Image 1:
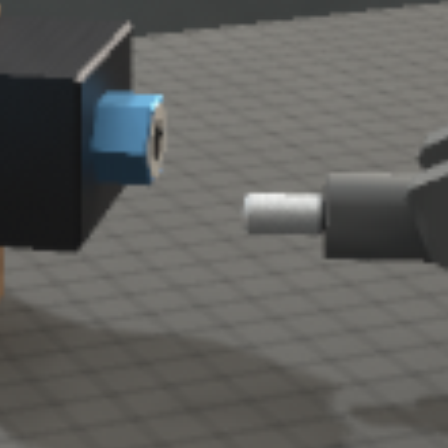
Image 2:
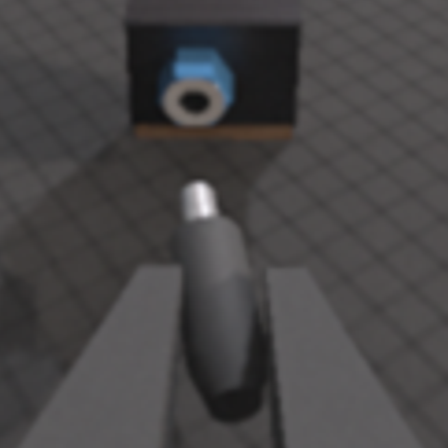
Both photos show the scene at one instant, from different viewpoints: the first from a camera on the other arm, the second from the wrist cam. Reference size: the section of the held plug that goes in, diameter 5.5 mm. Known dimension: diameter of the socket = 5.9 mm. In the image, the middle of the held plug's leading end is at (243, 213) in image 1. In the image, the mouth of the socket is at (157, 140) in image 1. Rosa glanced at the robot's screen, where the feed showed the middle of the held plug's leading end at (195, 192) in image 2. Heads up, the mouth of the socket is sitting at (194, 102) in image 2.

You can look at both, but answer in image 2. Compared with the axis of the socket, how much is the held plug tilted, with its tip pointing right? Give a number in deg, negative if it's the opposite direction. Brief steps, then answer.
Tip at (195, 192)
30 mm back along its center line: (224, 344)
If it were straight, that would be at (189, 345)
The difference has a component of 34.9 px right
At about 7.03 px/mm, that's 34.9 / 7.03 = 5.0 mm
Its tail end leans asin(5.0 / 30) = 10° that way, so its tip points left
=> -10
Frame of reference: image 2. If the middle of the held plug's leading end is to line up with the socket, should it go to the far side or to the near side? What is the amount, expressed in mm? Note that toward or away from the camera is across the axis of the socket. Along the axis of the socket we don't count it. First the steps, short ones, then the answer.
Image 2: tip at (195, 192), socket at (194, 102)
Image 1: tip at (243, 213), socket at (157, 140)
Let g be the gap along the axis, d the offset away from image 2's camera, and s the offset to the right in image 2
s ≈ 0.9 mm
In image 2 it looks 15.1 mm out along the axis: 0.63 g + 0.77 d = 15.1
In image 1 it looks 12.4 mm out along the axis: 0.98 g + 0.05 d + 0.19 s = 12.4
Solving: g = 12.0 mm, d = 9.8 mm
=> Near side, 9.8 mm
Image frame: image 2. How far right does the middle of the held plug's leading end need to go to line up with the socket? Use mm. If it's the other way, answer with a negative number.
-0.9
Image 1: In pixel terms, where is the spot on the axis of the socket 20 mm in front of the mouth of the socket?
(304, 150)
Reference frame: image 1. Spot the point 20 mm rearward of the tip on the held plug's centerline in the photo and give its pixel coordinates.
(393, 217)
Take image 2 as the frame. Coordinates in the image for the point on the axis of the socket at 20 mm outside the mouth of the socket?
(190, 184)
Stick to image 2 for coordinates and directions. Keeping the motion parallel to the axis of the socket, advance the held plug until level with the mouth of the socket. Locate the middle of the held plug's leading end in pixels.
(197, 144)
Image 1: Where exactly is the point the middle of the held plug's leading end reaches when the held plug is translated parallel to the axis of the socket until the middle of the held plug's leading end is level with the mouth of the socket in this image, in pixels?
(157, 206)
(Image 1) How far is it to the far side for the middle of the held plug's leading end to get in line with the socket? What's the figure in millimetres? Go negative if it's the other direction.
-3.5
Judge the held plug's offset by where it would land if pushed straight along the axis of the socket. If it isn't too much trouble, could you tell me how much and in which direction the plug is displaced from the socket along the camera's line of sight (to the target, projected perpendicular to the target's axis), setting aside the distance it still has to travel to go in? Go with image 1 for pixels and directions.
3.5 mm away from the camera
